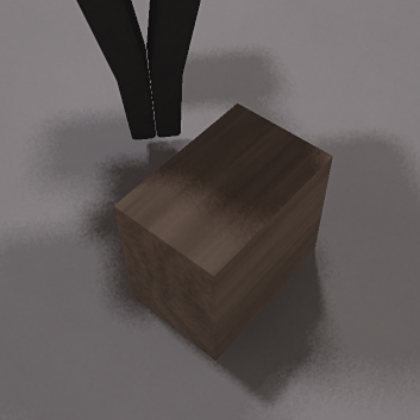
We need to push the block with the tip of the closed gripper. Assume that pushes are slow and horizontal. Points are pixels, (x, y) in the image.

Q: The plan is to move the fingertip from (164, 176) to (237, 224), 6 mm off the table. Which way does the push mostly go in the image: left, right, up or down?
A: right

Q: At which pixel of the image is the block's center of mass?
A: (226, 231)

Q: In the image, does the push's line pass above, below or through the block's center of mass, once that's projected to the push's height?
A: Above it

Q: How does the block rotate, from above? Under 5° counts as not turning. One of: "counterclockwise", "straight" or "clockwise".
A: clockwise
